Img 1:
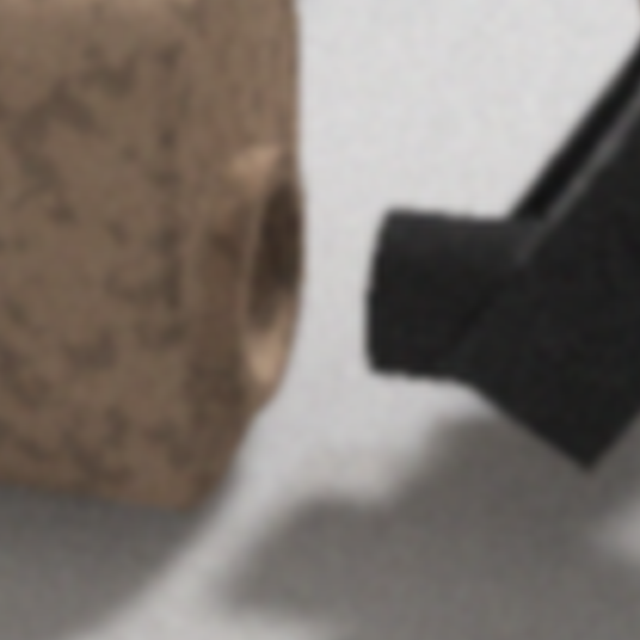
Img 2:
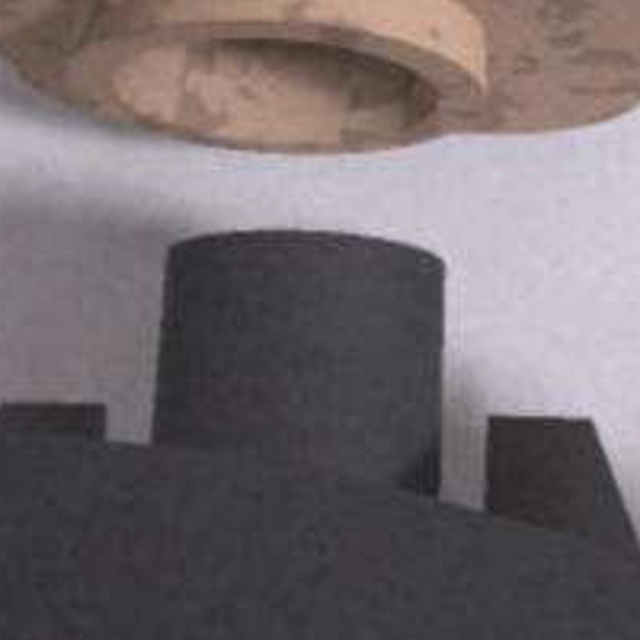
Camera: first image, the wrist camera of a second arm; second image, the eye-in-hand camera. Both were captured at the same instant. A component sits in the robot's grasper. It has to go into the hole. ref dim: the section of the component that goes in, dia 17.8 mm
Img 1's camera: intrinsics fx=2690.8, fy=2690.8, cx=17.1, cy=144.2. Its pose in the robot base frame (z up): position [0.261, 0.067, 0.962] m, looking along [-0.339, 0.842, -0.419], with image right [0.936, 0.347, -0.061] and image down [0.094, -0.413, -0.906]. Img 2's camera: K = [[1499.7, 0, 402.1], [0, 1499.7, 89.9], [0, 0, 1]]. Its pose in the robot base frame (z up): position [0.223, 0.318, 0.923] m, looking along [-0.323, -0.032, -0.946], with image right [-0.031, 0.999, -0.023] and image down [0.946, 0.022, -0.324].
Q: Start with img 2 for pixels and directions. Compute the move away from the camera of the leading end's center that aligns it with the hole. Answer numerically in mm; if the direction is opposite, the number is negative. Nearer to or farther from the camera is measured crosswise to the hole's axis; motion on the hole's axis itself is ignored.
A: -0.7
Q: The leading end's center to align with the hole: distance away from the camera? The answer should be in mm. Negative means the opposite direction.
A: -0.7
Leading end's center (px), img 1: [382, 290]
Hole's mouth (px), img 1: [275, 281]
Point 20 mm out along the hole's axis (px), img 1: [465, 303]
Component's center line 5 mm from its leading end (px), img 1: [430, 295]
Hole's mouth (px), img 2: [277, 95]
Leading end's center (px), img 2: [306, 262]
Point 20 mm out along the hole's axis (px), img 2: [259, 403]
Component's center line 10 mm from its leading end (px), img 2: [298, 421]
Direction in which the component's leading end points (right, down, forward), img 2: [0.03, -0.95, 0.32]
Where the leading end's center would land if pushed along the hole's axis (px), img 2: [315, 101]
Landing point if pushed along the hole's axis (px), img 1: [281, 278]
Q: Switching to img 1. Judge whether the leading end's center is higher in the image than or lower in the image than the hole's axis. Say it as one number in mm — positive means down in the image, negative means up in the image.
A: -0.3
